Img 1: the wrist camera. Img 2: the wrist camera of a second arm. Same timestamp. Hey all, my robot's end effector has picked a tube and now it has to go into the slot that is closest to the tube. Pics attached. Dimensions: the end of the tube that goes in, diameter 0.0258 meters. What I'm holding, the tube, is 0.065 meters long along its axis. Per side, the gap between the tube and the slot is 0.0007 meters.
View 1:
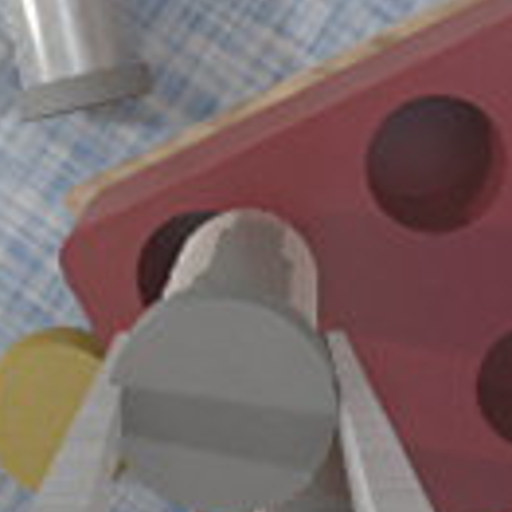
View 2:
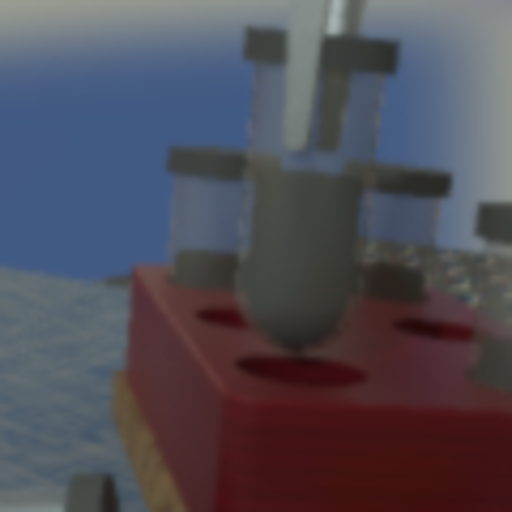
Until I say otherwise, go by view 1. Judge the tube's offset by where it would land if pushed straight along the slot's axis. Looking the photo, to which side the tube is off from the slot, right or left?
Right

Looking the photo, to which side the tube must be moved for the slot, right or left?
Left

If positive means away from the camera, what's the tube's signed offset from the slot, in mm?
-5.3 mm

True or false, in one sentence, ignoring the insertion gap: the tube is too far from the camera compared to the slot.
False, it is not too far from the camera.

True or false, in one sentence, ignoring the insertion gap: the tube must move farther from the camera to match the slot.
True, it must move farther from the camera.

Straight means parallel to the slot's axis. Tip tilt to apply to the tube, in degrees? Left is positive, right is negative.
+2°
